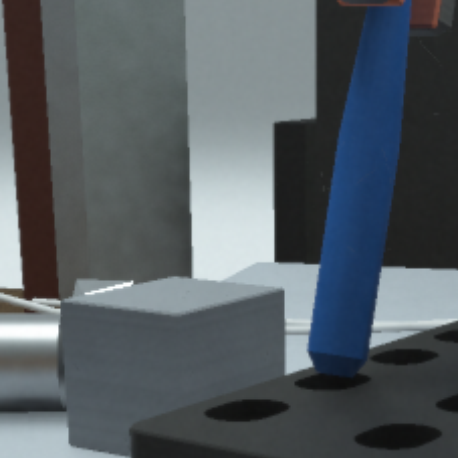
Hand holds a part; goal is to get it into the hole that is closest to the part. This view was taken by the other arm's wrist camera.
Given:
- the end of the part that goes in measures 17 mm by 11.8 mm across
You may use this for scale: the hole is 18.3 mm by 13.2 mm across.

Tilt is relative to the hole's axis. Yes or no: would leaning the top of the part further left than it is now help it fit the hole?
yes
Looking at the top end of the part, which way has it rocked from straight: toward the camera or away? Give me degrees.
Away from the camera, 13°
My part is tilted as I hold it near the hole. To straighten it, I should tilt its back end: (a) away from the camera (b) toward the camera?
b
